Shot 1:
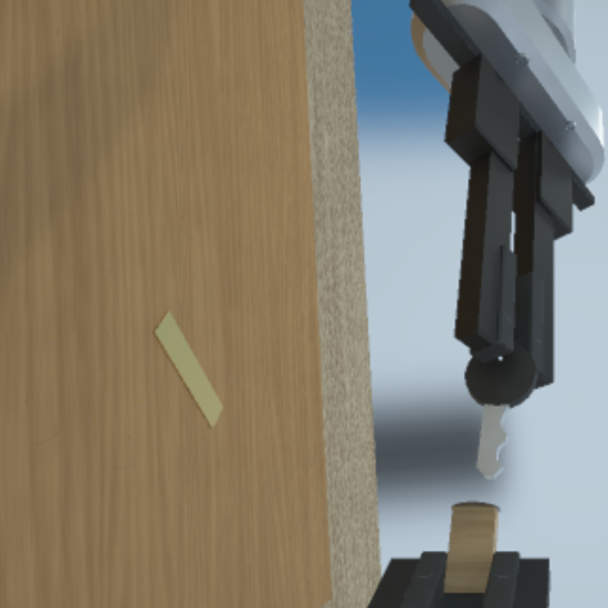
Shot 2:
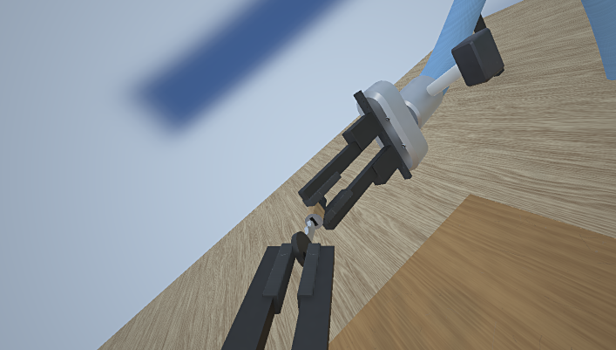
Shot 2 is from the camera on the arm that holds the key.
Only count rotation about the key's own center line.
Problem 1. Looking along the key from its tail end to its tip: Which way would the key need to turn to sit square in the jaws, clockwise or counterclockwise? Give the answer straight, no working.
Clockwise

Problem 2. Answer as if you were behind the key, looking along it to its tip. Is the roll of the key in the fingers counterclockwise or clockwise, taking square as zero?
Counterclockwise

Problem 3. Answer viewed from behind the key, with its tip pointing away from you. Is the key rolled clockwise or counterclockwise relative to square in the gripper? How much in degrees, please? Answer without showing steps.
Counterclockwise, 28°
